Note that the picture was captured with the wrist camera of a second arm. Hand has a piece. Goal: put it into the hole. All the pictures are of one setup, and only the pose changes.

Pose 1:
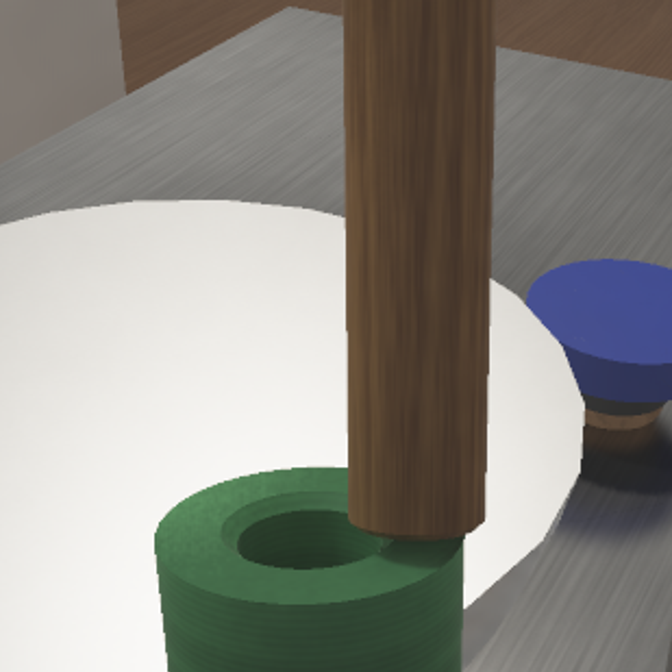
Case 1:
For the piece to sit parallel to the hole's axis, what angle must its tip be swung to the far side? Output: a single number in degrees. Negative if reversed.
11
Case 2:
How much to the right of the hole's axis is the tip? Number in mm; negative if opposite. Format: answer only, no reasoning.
7
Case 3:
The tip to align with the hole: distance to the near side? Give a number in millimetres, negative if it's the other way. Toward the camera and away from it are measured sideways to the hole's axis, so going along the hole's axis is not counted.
-2
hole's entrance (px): [309, 527]

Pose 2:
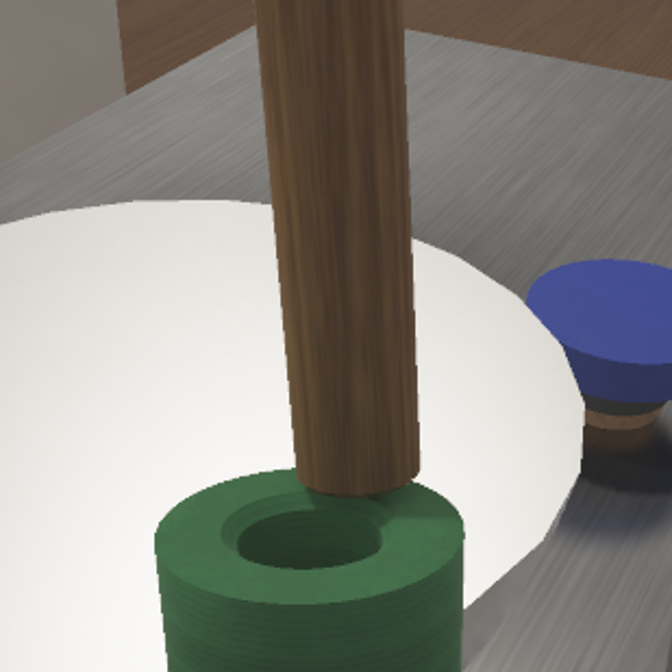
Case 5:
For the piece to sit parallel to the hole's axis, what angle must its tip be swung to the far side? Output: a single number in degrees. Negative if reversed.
1
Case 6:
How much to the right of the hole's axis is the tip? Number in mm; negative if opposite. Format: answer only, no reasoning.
4
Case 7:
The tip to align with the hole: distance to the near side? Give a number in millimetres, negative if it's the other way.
6
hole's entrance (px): [309, 527]

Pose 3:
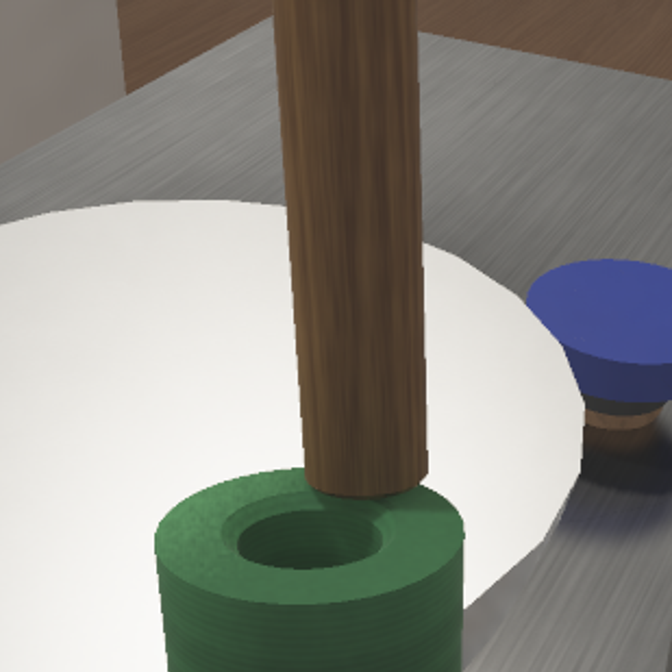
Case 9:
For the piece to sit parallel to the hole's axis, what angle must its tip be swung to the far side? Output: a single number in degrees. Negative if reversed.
3
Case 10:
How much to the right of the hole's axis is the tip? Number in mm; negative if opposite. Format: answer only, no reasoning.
4
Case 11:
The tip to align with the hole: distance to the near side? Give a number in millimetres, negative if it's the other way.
7
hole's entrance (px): [309, 527]

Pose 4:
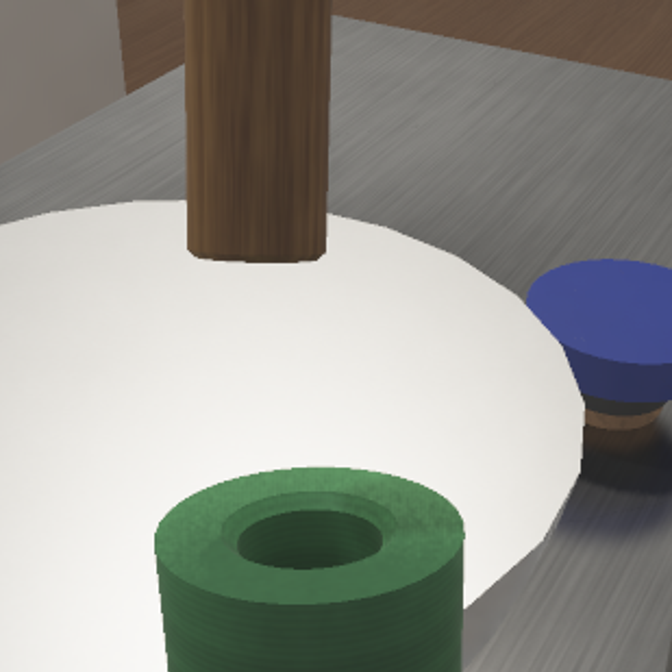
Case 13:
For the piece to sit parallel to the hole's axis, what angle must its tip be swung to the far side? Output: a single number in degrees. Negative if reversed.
9
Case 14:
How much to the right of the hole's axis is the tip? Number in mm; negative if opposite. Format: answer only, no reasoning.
-3
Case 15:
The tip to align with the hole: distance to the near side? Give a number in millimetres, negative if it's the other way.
5
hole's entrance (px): [309, 527]

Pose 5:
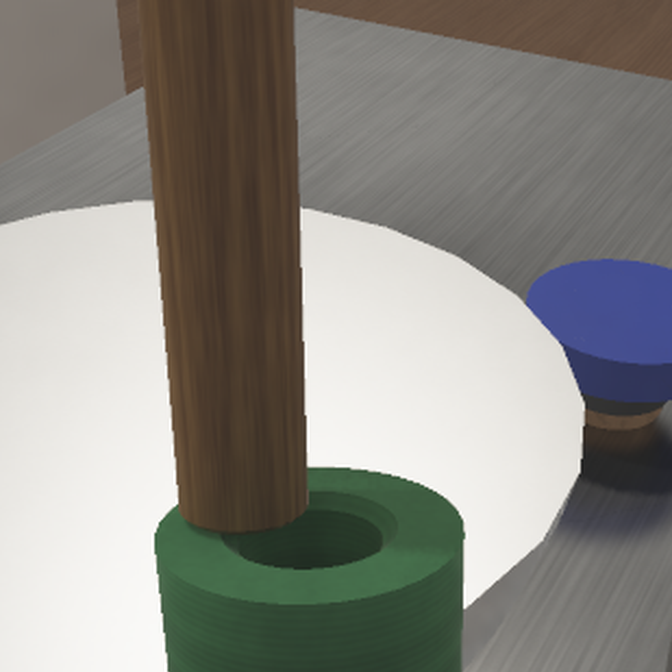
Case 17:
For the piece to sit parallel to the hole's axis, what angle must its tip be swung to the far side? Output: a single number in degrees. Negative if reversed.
1
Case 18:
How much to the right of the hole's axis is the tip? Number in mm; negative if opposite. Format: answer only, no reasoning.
-4
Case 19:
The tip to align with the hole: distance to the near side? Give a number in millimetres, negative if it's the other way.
3
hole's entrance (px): [309, 527]

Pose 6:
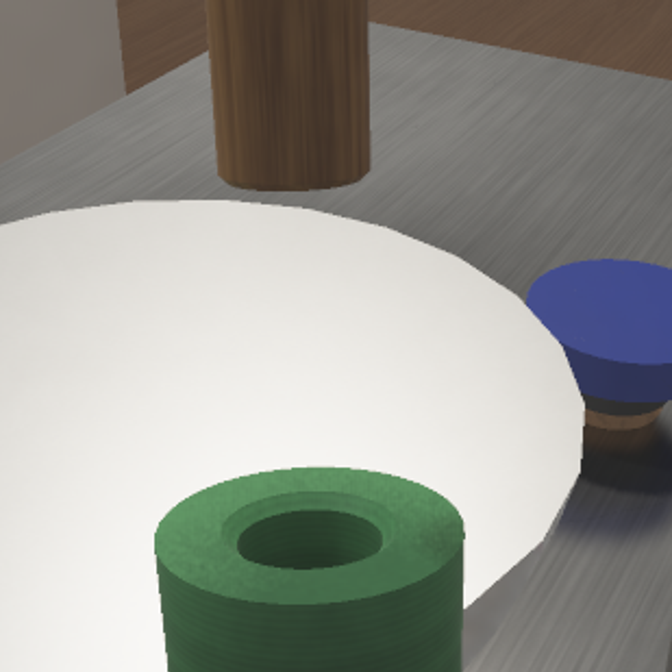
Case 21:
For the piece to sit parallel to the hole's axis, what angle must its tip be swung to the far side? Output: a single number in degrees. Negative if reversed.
0
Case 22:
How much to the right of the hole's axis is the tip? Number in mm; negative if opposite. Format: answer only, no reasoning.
0
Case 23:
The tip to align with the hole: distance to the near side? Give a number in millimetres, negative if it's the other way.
0
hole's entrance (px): [309, 527]

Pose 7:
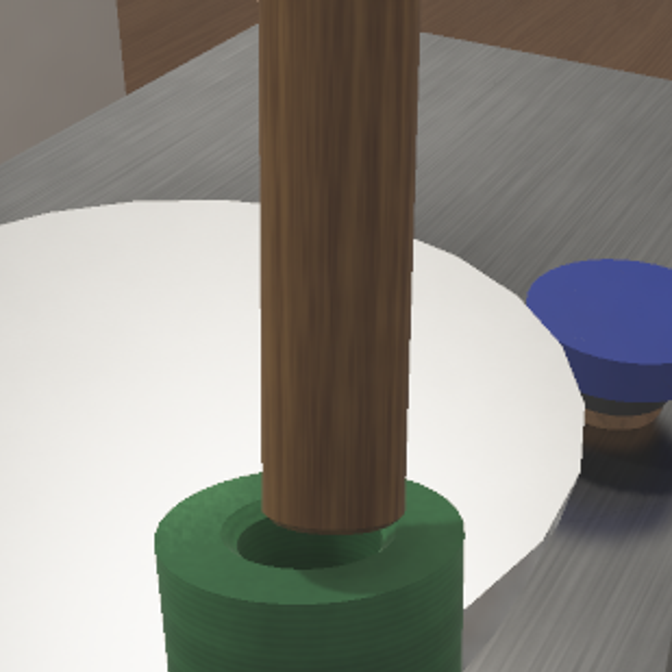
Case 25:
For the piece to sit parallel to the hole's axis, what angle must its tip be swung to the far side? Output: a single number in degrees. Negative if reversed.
9
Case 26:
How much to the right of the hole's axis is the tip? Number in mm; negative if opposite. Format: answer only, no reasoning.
2
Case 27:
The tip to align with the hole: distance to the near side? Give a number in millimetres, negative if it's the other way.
-5
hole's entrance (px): [309, 527]

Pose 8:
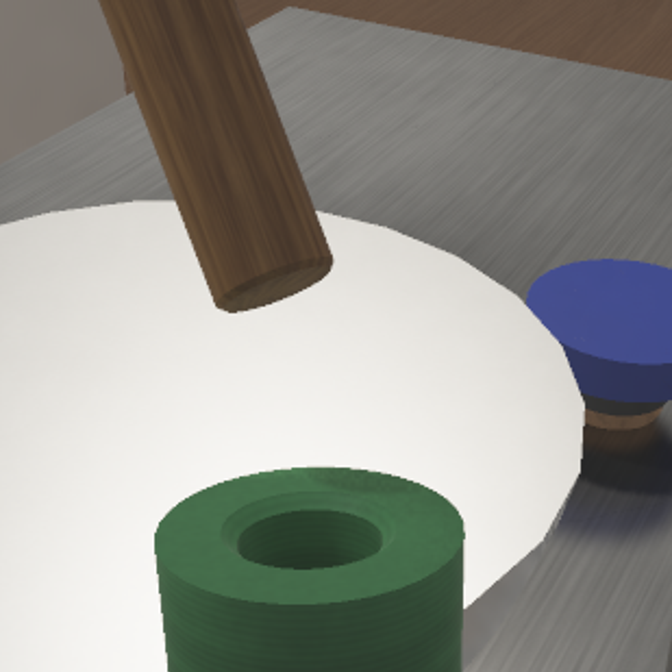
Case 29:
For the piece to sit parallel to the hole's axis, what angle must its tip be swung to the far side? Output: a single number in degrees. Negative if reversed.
26
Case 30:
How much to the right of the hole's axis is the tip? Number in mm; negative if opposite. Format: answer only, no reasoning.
-1
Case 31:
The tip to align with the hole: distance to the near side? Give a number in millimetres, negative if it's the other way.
11
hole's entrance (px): [309, 527]
